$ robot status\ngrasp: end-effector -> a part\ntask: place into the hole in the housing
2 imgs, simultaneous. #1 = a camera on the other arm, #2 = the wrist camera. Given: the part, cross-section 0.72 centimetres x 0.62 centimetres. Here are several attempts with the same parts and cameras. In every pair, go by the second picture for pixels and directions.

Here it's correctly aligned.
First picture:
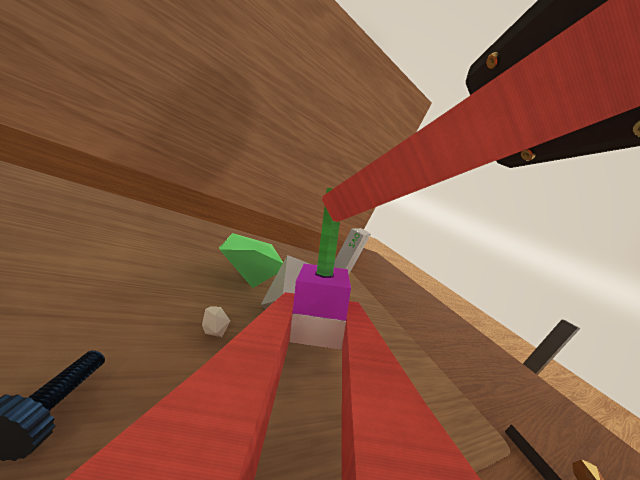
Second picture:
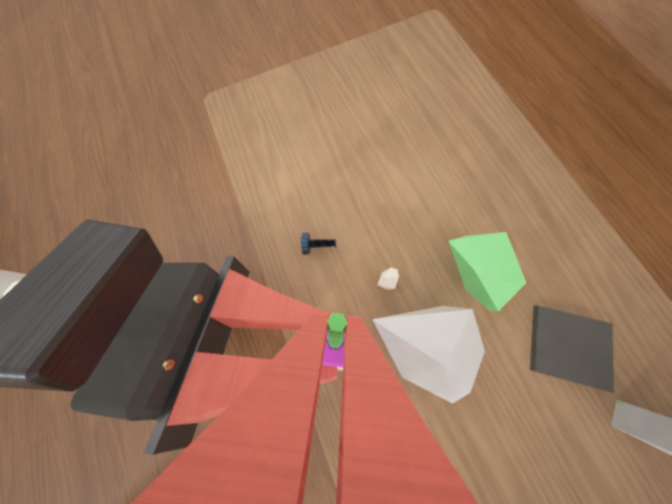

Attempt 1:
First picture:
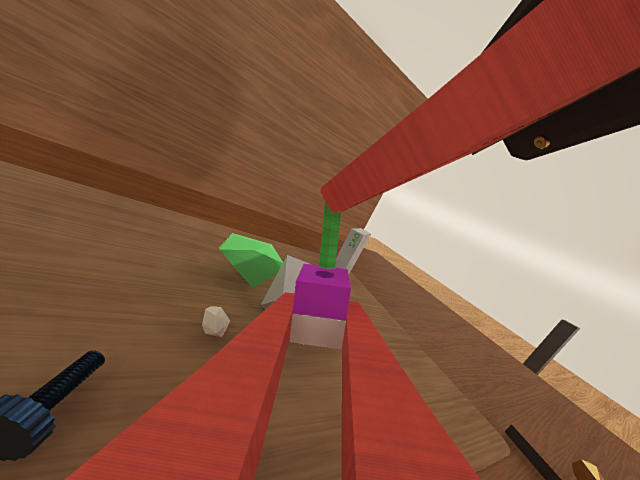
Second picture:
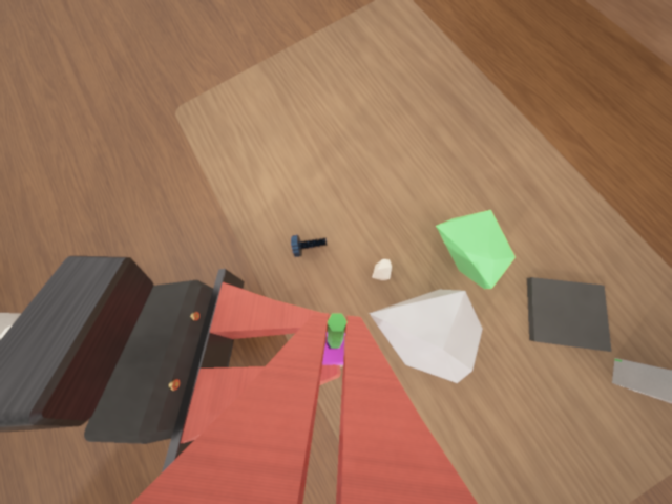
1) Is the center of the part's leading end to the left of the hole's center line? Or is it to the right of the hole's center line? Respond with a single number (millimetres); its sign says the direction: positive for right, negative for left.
1
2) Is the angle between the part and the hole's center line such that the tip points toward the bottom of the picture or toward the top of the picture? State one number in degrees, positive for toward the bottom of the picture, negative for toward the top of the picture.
2
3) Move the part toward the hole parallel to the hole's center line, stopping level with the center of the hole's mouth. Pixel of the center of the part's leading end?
[335, 342]
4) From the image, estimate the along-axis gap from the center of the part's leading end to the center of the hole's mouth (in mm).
3 mm

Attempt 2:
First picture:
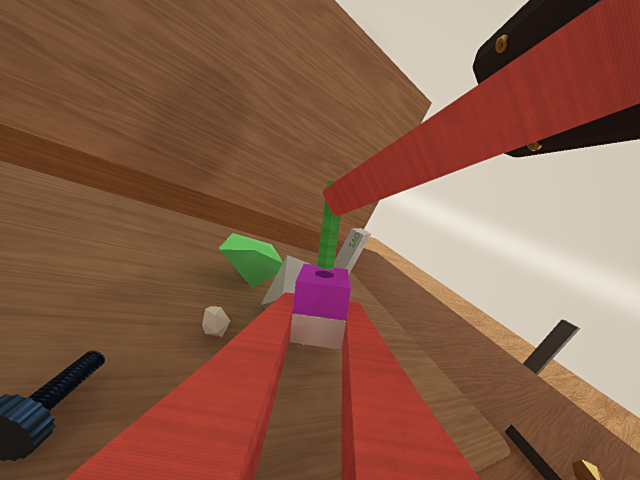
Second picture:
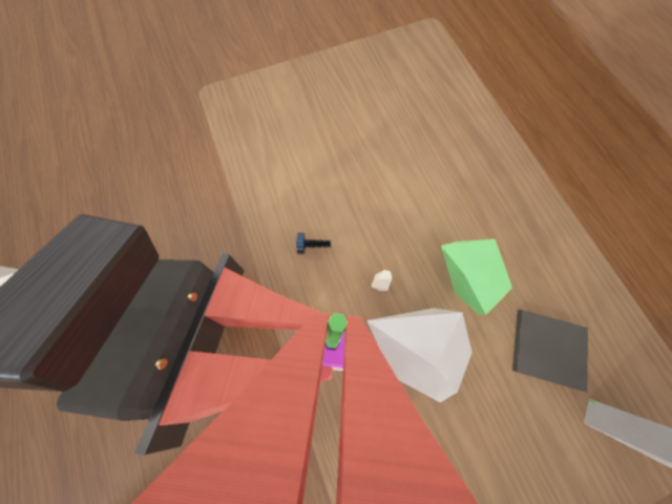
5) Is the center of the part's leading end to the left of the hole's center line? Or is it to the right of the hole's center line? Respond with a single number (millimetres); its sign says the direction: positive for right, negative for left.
0
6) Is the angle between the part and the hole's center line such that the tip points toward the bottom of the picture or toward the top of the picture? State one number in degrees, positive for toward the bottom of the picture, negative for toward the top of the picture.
0
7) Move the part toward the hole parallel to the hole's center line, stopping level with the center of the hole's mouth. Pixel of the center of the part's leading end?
[331, 341]
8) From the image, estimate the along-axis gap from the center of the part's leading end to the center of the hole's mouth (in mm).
3 mm

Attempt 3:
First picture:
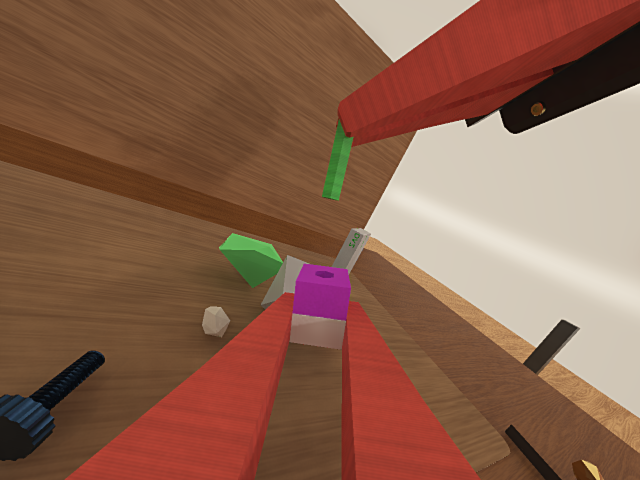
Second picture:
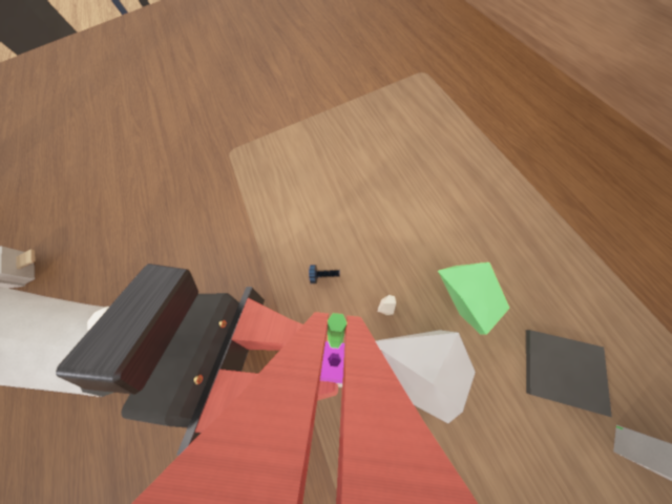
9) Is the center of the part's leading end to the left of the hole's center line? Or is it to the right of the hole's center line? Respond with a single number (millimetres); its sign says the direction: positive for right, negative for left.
1
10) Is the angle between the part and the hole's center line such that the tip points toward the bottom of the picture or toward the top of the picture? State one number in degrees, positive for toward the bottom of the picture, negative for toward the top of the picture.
-6
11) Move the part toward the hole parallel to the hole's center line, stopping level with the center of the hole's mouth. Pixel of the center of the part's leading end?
[336, 357]
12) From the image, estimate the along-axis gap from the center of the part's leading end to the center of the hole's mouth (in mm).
29 mm

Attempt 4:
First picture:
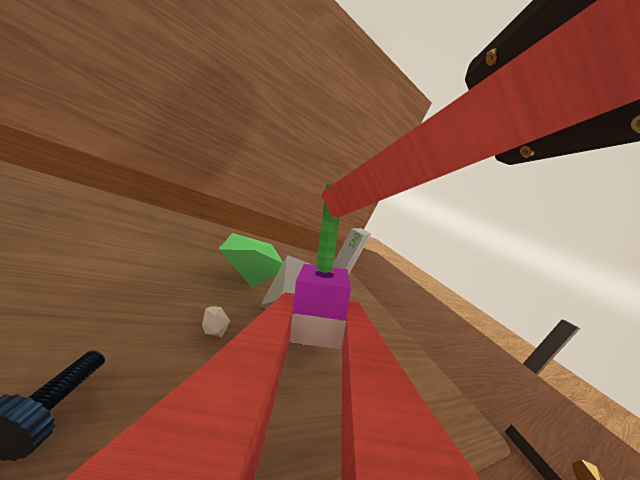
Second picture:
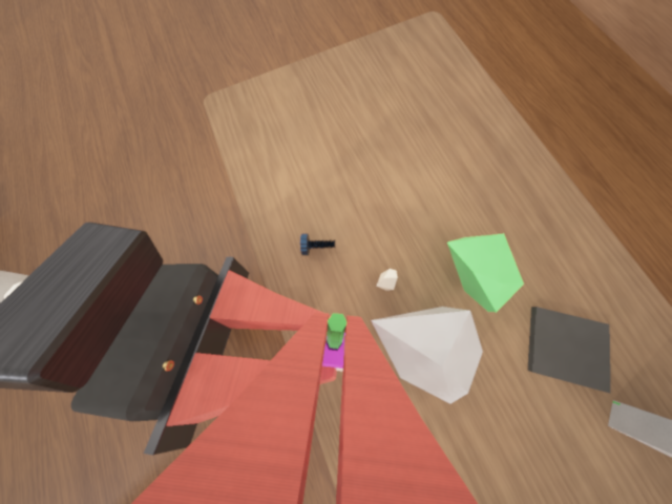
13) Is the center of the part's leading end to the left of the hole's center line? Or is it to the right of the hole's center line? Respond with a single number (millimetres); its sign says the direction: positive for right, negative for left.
0
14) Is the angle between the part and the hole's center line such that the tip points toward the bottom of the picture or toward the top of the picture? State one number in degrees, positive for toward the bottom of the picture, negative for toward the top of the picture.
0
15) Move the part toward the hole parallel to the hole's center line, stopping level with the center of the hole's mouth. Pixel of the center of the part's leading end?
[334, 341]
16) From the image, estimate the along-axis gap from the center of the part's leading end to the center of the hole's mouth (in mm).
2 mm
